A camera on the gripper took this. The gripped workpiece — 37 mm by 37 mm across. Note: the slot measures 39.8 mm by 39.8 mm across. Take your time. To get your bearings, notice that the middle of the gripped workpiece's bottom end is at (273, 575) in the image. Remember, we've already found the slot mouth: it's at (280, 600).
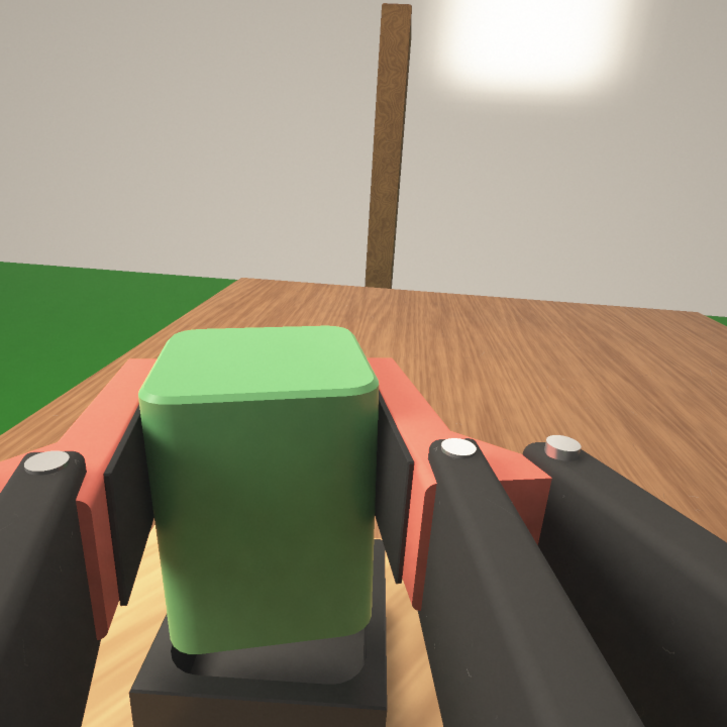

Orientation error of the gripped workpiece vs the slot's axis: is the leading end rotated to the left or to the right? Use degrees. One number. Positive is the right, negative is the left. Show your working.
Leading end at (273, 575)
30 mm back along its center line: (267, 448)
If it were straight, that would be at (273, 449)
The difference has a component of 5.8 px to the left
At about 5.34 px/mm, that's 5.8 / 5.34 = 1.1 mm
Its top leans asin(1.1 / 30) = 2° that way, so its leading end points to the right
Answer: +2
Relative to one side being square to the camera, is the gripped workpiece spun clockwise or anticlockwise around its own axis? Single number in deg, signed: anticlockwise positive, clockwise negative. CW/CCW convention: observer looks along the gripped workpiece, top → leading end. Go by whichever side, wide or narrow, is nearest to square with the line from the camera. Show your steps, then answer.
Across its leading end, its midline runs from (185, 584) to (356, 567)
Square to the camera, that would run from (185, 585) to (355, 566)
So it's rolled about 1° clockwise
Answer: -1
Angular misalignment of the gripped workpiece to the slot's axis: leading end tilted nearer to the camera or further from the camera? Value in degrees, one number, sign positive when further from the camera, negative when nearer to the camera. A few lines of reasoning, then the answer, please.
If it were straight, the gripped workpiece would be seen about 48° from end-on
It's seen about 49° from end-on
Its top leans 49 - 48 = 1° further from the camera, so its leading end points nearer to the camera
Answer: -1
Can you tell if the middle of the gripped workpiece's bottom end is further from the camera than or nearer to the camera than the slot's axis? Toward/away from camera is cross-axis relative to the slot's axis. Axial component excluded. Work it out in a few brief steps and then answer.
Leading end at (273, 575), slot at (280, 600)
Gap along the axis ≈ 12.2 mm
Pushed straight in, it lands at (273, 620)
Its miss has a component of 19.1 px nearer to the camera
Scale that way ≈ 3.51 px/mm
Offset = 19.1 / 3.51 = 5.4 mm
Answer: Nearer
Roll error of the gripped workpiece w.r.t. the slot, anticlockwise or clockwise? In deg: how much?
11 degrees anticlockwise
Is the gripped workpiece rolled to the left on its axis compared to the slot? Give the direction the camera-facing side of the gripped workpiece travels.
No
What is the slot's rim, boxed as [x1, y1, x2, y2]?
[159, 537, 369, 686]
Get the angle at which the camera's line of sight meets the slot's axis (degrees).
46
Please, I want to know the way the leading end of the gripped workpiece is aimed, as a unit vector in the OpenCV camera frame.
[-0.02, 0.94, 0.34]
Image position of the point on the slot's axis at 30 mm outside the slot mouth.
(281, 488)
